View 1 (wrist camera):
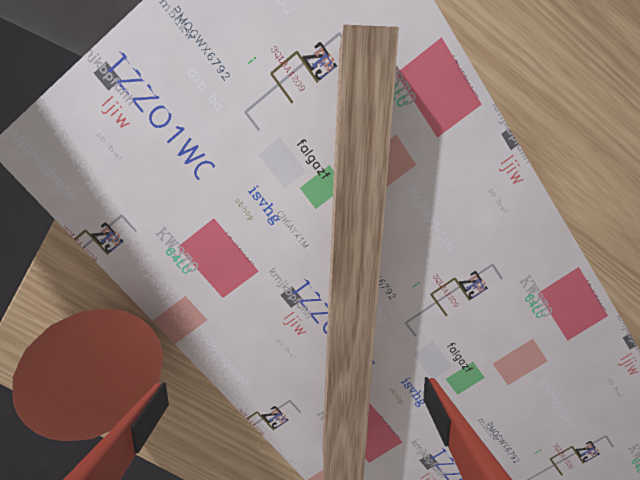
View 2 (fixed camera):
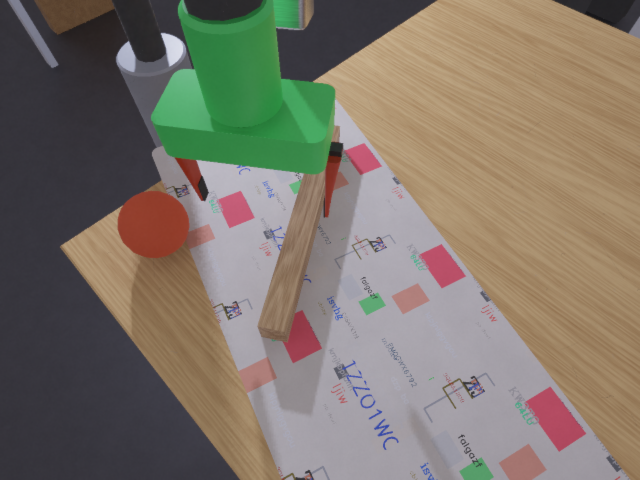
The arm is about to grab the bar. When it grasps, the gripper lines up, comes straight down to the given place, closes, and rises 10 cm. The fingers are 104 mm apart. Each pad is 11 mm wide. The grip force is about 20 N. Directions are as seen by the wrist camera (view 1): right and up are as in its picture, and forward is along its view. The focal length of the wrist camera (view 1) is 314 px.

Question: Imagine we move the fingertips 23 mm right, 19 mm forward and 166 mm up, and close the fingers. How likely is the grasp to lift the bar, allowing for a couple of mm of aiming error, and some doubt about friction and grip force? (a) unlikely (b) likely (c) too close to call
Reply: a
